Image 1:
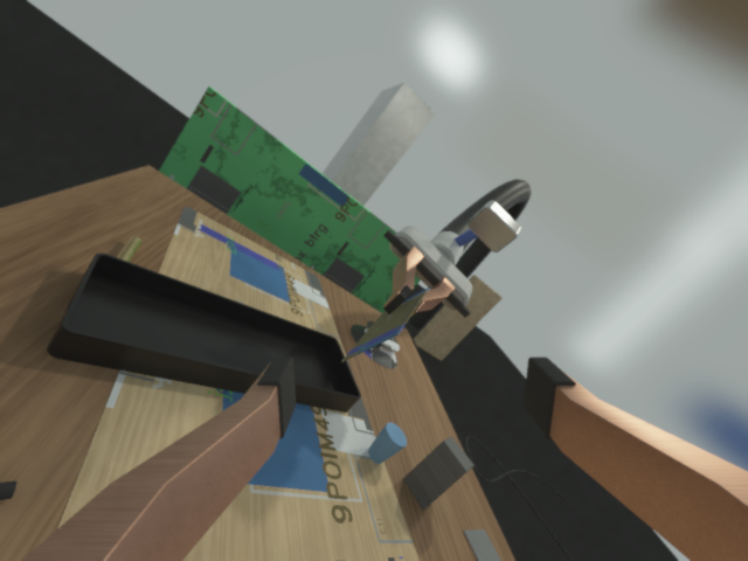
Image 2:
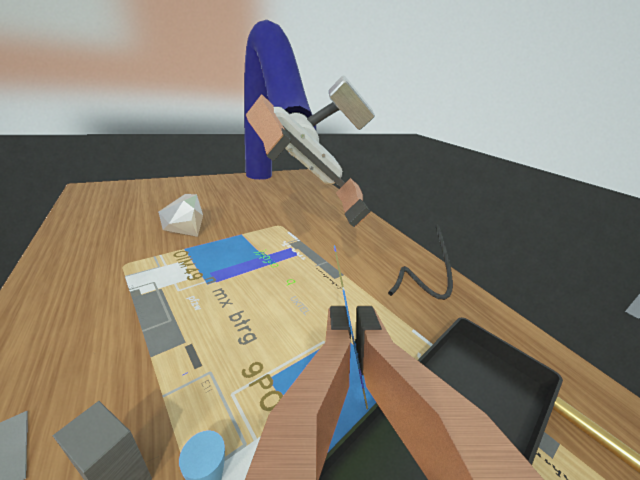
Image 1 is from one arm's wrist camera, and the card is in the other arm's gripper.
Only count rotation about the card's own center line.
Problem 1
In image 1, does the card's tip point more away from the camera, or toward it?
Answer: toward

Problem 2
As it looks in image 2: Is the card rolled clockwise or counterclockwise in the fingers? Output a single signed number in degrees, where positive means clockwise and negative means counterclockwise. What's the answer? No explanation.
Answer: -12

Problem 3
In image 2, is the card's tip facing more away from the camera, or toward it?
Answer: away
